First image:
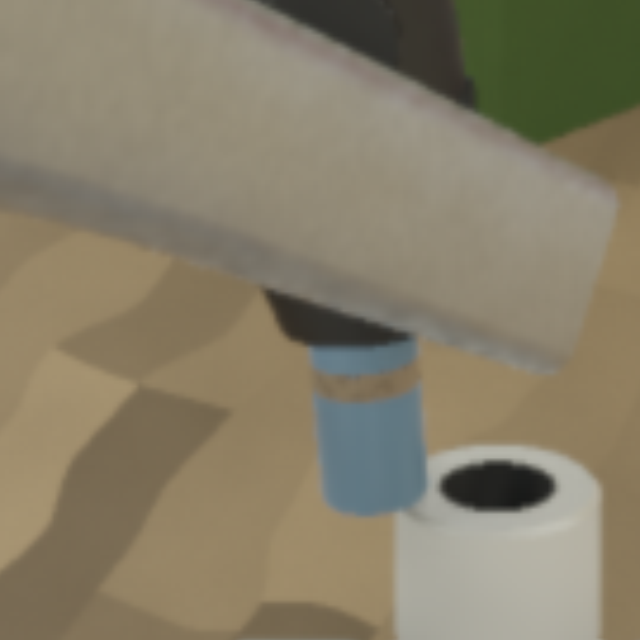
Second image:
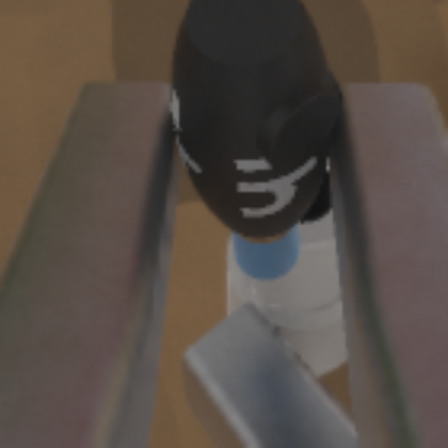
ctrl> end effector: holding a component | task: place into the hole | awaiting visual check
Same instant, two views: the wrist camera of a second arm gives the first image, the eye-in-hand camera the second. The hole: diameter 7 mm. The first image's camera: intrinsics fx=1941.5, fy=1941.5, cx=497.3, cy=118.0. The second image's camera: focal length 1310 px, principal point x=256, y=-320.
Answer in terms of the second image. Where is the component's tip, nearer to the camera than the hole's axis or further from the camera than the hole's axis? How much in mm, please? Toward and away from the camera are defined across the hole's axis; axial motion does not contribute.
6.9 mm nearer
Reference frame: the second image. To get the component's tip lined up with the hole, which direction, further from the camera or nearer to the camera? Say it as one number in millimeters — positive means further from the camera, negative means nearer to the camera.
6.9
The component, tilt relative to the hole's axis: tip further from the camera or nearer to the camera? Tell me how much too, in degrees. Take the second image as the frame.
1.3 degrees further
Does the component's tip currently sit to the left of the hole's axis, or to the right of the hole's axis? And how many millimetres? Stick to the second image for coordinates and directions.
3.2 mm left
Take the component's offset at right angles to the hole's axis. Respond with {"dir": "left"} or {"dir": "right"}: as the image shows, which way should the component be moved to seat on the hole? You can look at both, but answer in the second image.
{"dir": "right"}
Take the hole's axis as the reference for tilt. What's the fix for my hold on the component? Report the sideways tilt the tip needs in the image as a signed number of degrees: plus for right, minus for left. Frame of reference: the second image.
-3.4°
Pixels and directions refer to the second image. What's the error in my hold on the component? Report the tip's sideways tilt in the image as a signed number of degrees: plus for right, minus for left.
3.4°
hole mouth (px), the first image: x=497, y=485
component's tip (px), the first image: x=375, y=493
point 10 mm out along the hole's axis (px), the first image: x=497, y=326
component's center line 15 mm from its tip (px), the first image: x=355, y=243
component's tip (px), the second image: x=266, y=250
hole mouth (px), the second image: x=301, y=190
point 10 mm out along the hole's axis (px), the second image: x=304, y=130
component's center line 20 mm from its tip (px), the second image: x=254, y=128
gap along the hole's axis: 0.9 mm
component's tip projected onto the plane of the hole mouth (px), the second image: x=266, y=255
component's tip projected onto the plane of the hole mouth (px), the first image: x=375, y=508
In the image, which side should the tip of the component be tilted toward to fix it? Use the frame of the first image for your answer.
Left
